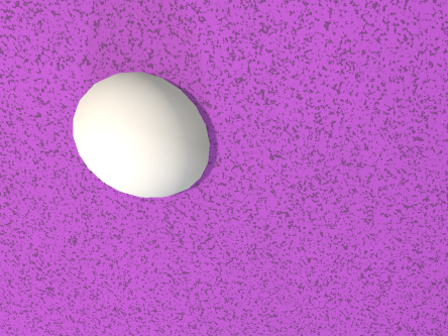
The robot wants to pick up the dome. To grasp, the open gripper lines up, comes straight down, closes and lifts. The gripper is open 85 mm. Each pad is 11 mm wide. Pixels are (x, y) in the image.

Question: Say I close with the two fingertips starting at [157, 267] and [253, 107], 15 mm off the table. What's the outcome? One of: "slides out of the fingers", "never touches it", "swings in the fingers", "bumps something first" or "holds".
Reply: never touches it
